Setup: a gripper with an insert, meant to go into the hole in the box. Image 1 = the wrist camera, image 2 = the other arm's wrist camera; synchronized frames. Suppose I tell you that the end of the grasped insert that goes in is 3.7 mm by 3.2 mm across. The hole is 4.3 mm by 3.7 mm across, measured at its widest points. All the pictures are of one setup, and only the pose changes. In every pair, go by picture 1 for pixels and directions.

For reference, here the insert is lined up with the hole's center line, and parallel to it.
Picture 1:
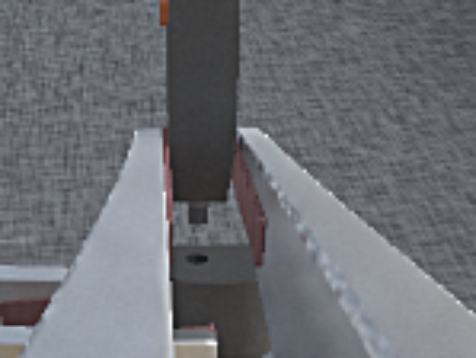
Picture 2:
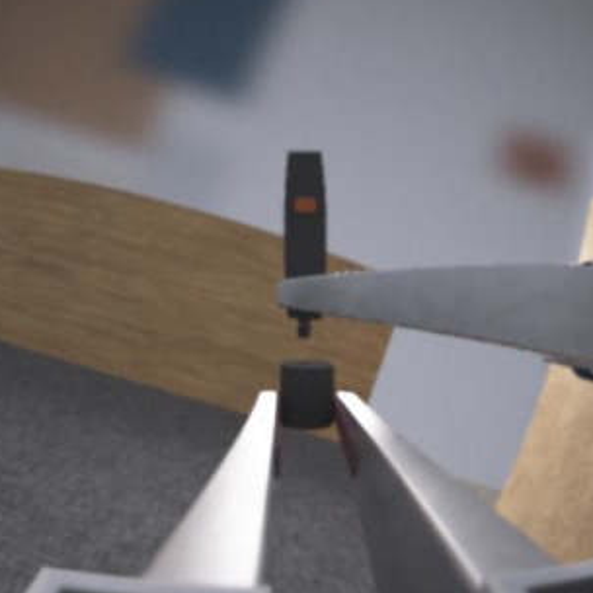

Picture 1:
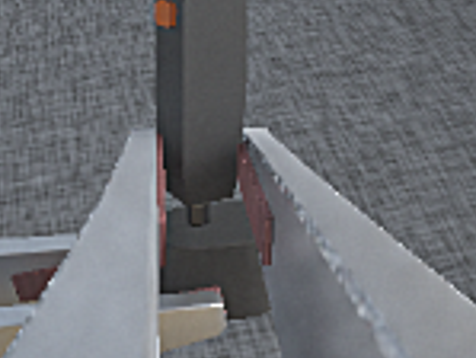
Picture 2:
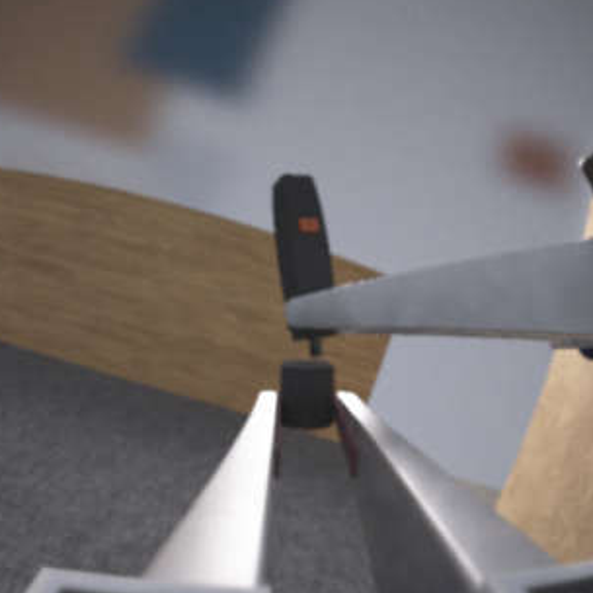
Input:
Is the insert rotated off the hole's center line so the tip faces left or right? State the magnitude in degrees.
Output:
6° left
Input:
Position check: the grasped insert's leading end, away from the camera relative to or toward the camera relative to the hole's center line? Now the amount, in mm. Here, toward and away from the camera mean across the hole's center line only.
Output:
3.5 mm toward
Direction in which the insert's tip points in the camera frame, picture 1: [0.01, 0.94, 0.33]

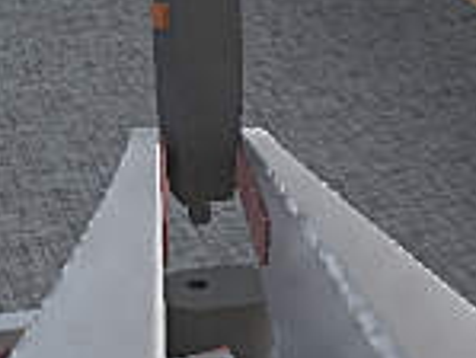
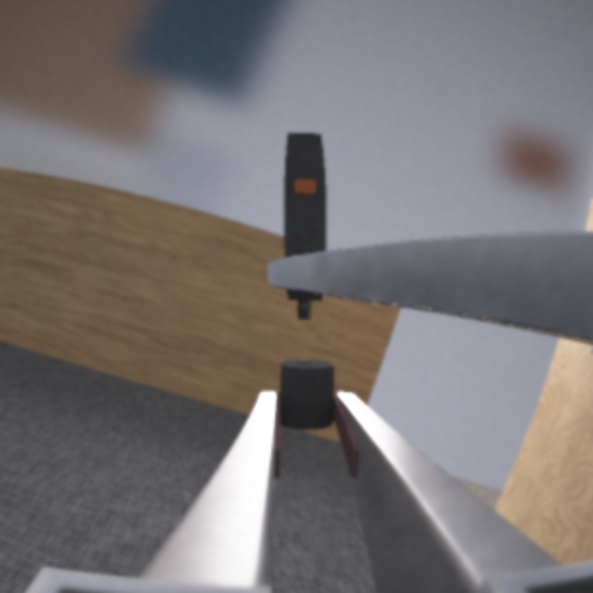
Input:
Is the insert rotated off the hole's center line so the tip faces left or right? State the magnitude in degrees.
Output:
2° right
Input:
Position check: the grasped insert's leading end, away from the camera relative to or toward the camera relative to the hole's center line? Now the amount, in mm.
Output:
0.1 mm away
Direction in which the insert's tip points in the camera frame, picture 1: [0.04, 0.94, 0.34]
